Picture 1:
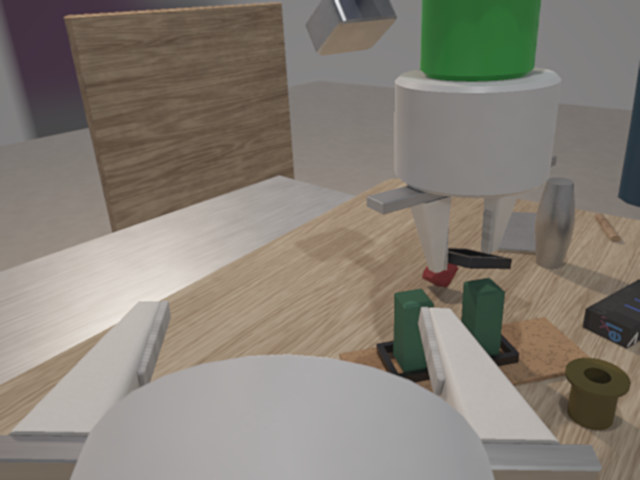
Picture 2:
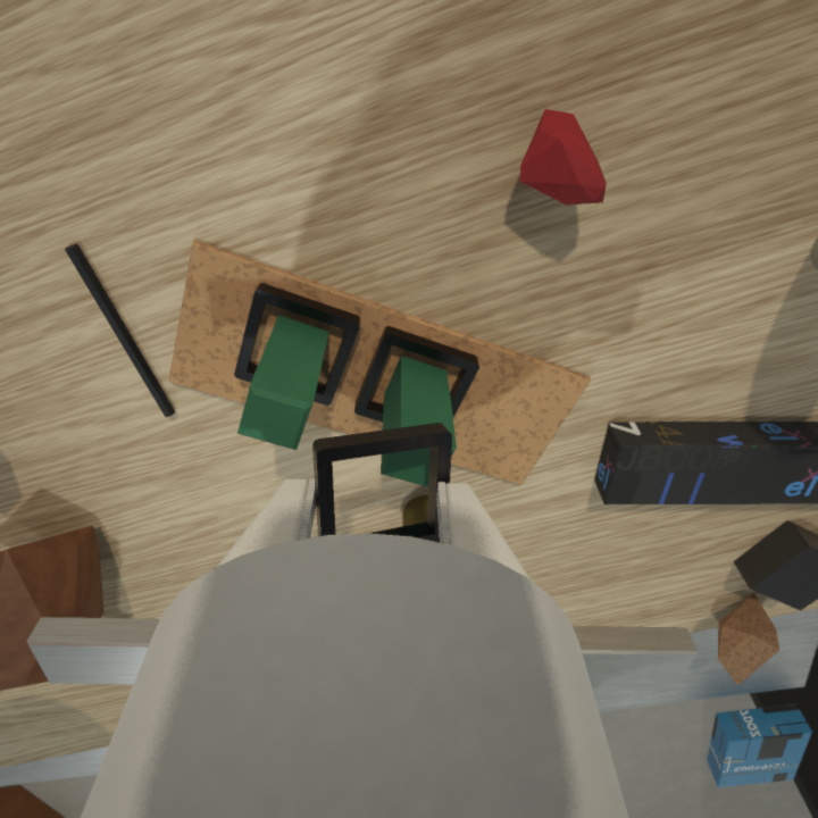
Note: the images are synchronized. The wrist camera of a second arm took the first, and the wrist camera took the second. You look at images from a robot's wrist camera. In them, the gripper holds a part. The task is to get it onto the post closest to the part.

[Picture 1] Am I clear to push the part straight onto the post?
No. Swing the part's tail end 4° left and 20° closer to the camera, pivoting on its leading end. Twist it 18° clockwise, as seen from its tail end. Shift the part 11 mm right and 5 mm farther from the camera. Then guide it straight on.
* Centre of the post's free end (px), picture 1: [484, 284]
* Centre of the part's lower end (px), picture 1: [466, 263]
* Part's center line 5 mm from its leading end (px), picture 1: [468, 254]
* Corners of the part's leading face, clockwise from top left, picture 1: [422, 256], [465, 258], [512, 269], [468, 268]
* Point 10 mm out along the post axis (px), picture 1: [485, 269]
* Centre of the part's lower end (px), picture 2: [380, 488]
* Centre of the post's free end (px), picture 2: [418, 464]
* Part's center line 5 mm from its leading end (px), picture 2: [385, 498]
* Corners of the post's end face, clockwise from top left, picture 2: [403, 438], [450, 452], [431, 487], [386, 475]
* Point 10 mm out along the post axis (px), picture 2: [418, 487]
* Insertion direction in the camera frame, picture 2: [-0.01, -0.57, 0.82]
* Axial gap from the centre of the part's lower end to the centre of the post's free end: 16 mm
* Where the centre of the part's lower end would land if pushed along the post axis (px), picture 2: [382, 451]
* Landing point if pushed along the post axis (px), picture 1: [465, 287]

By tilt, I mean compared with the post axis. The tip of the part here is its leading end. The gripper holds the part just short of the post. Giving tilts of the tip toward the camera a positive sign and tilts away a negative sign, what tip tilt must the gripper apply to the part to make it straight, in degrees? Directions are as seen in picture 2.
+10°

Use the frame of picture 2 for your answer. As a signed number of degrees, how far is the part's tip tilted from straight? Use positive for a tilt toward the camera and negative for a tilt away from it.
-10°
